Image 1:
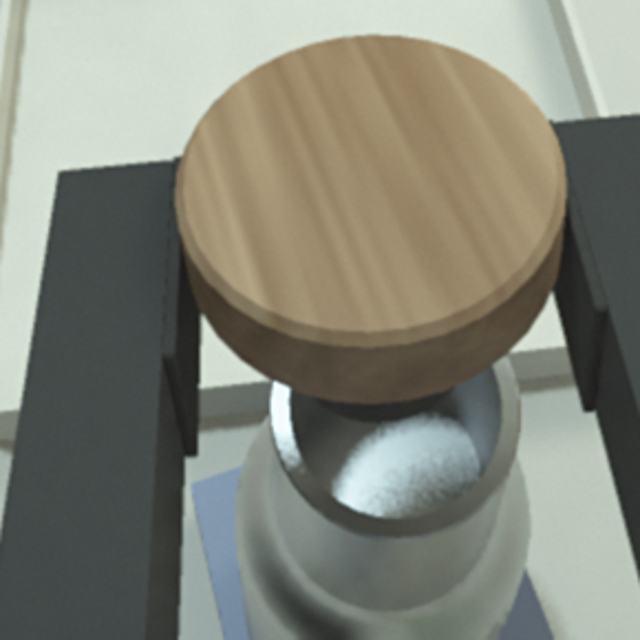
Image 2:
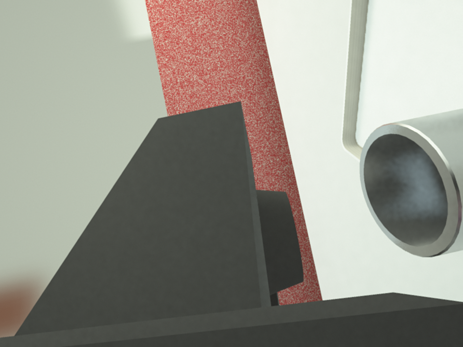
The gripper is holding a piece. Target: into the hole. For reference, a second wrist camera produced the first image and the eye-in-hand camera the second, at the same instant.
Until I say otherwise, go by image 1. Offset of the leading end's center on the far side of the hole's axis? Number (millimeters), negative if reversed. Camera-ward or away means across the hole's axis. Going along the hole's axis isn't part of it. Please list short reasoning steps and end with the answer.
Image 1: leading end at (379, 332), hole at (395, 401)
Image 2: leading end at (293, 234), hole at (396, 189)
Let g be the gap along the axis, d the offset away from image 1's camera, and s the offset to the right in image 1
s ≈ -3.1 mm
In image 1 it looks 7.4 mm out along the axis: 0.39 g + 0.92 d + 0.02 s = 7.4
In image 2 it looks 25.9 mm out along the axis: 0.83 g + 0.31 d - 0.46 s = 25.9
Solving: g = 31.4 mm, d = -5.2 mm
Final answer: -5.2
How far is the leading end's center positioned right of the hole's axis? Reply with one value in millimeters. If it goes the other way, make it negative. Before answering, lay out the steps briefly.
Leading end at (379, 332), hole at (395, 401)
Gap along the axis ≈ 31.3 mm
Pushed straight in, it lands at (370, 433)
Its miss has a component of 21.8 px left
Scale that way ≈ 6.93 px/mm
Offset = 21.8 / 6.93 = 3.1 mm
Final answer: -3.1
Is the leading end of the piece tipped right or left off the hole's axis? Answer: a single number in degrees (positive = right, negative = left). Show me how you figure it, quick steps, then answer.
Leading end at (379, 332)
30 mm back along its center line: (370, 172)
If it were straight, that would be at (390, 204)
The difference has a component of 24.2 px left
At about 9.15 px/mm, that's 24.2 / 9.15 = 2.6 mm
Its tail end leans asin(2.6 / 30) = 5° that way, so its leading end points right
Final answer: 5
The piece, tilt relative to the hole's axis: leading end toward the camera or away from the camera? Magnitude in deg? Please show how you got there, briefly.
Leading end at (379, 332)
30 mm back along its center line: (370, 172)
If it were straight, that would be at (390, 204)
The difference has a component of 31.6 px away from the camera
At about 8.11 px/mm, that's 31.6 / 8.11 = 3.9 mm
Its tail end leans asin(3.9 / 30) = 7° that way, so its leading end points toward the camera
Final answer: toward, 7 degrees
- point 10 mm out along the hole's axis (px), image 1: (399, 371)
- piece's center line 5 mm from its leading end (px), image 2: (274, 237)
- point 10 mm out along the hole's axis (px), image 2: (362, 196)
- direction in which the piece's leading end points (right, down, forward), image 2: [0.98, -0.17, -0.11]
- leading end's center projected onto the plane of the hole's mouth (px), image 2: (404, 210)
